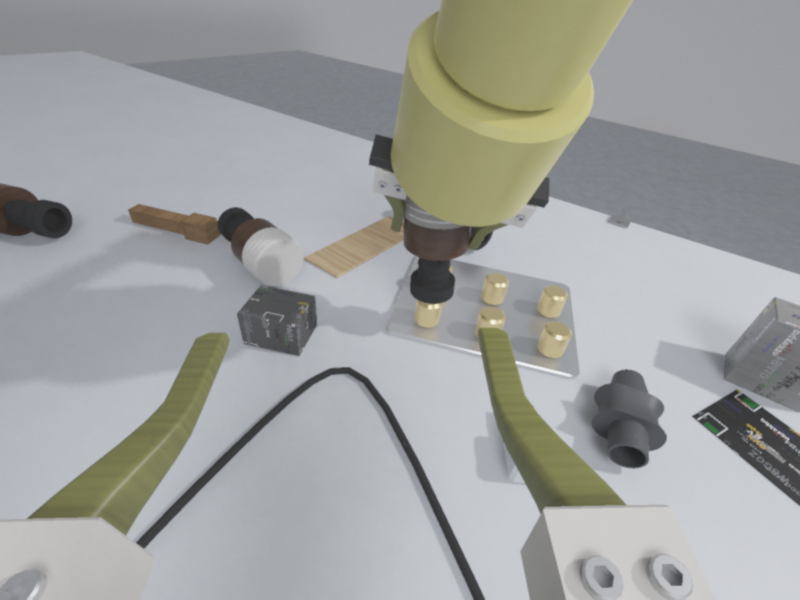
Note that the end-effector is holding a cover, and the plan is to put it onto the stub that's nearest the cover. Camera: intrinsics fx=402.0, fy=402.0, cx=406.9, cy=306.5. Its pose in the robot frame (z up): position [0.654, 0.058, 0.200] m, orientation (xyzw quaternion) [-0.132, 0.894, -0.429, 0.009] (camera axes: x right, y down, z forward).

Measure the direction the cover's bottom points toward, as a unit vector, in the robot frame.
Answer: [-0.07, -0.01, -1.00]
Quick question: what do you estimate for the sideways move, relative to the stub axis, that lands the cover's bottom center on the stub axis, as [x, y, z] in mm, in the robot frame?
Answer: [1.3, -9.3, 0.0]
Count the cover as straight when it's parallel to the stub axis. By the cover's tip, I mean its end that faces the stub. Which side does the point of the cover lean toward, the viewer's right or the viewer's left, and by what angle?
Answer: The viewer's right, 4°
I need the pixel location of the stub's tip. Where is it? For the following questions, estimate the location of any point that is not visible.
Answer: [429, 298]
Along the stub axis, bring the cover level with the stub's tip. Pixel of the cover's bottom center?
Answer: [429, 307]
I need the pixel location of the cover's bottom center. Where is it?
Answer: [431, 290]
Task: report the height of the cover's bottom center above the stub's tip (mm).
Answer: 14
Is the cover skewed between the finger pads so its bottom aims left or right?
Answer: Right
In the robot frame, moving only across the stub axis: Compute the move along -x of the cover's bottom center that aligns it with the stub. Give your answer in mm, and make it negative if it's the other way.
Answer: -1
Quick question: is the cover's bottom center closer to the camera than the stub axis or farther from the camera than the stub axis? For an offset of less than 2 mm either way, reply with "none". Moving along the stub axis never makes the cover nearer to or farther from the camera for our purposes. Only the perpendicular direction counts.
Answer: Closer
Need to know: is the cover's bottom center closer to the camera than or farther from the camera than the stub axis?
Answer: Closer
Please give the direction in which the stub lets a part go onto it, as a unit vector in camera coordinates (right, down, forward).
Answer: [-0.10, 0.77, 0.63]
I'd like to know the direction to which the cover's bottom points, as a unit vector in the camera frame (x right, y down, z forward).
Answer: [-0.03, 0.77, 0.63]
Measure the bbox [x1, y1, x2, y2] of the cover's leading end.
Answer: [410, 278, 453, 304]
